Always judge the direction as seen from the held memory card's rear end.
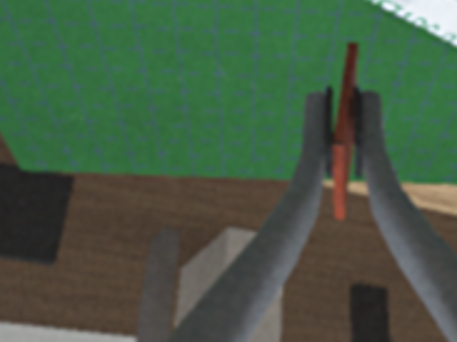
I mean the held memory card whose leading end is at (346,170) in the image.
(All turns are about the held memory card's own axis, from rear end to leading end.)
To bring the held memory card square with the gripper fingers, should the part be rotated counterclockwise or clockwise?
counterclockwise
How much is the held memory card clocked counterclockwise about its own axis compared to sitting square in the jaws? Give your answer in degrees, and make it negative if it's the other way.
-8.1
